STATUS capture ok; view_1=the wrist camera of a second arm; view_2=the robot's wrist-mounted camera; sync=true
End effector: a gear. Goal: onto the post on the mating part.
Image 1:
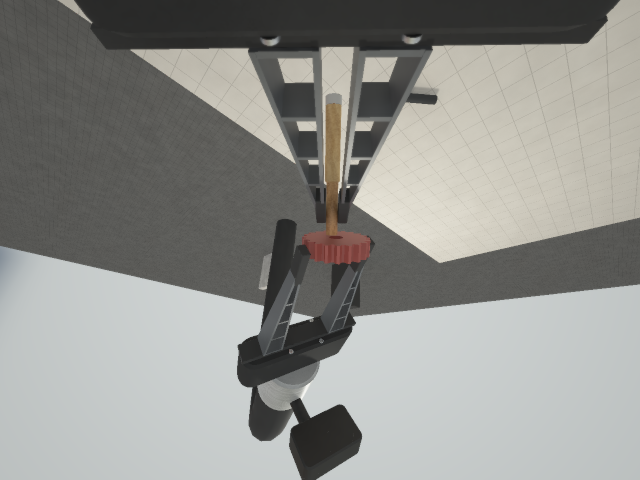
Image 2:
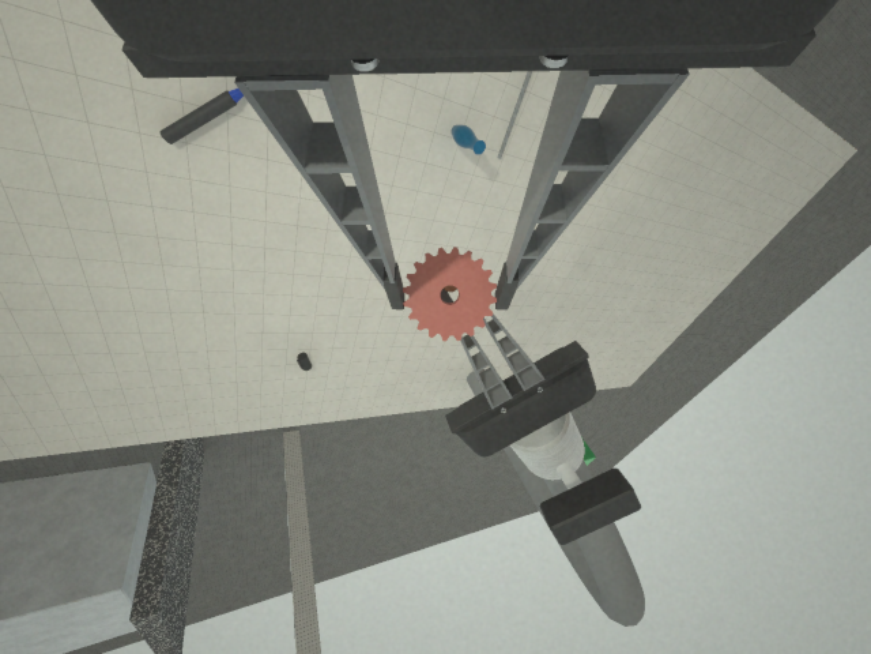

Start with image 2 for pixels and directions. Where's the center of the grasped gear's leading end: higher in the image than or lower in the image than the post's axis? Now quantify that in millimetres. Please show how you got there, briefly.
Leading end at (449, 293), post at (450, 284)
Gap along the axis ≈ 1.4 mm
Pushed straight on, it lands at (449, 293)
Its miss has a component of 8.8 px toward the bottom of the picture
Scale that way ≈ 1.81 px/mm
Offset = 8.8 / 1.81 = 4.9 mm
Answer: Lower, 4.9 mm
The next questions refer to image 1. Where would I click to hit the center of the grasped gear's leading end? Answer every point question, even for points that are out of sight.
(336, 237)
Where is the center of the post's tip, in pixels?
(331, 234)
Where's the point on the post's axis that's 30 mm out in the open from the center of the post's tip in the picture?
(330, 272)
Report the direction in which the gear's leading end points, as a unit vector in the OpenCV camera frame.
[0.02, -0.97, -0.24]
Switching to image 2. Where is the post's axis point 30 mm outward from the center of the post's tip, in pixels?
(451, 287)
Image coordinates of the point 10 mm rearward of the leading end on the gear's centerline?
(449, 294)
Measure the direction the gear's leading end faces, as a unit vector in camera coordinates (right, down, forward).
[0.01, -0.15, 0.99]
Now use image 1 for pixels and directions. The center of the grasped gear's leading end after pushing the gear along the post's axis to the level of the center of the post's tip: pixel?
(336, 235)
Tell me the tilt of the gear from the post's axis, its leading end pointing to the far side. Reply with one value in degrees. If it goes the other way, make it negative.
0
